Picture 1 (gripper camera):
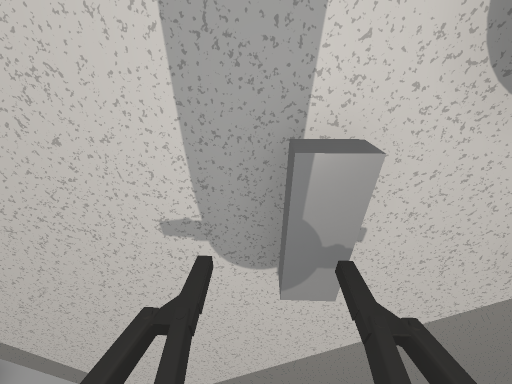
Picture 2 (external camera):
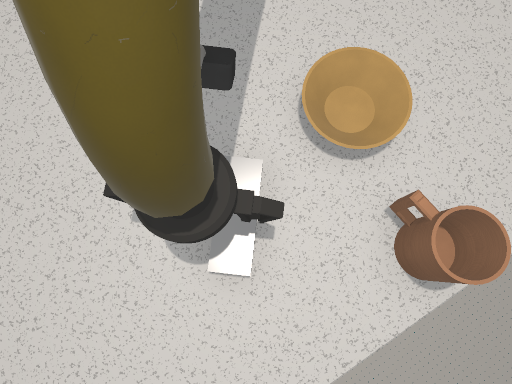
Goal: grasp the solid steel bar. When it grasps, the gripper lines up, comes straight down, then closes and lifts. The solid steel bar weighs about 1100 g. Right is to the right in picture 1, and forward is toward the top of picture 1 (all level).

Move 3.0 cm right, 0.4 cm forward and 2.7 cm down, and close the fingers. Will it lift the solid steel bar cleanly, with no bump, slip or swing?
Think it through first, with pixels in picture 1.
Open fingertips: (261, 228) and (368, 232)
Their height above the table: 1.1 cm
Way in: clear.
The fingers overlap it by 1.4 cm from their tips.
Width at the pads: 4.3 cm
Once gripped, the pads press on it head-on.
Weight: about 1100 g
Center of mass: (315, 232), 0.1 cm horizontally from the middle of where it's gripped
The pads can hold that.
Answer: Yes.

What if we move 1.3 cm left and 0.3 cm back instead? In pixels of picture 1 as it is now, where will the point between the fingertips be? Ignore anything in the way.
(253, 266)

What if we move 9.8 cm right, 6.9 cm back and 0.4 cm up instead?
(401, 333)
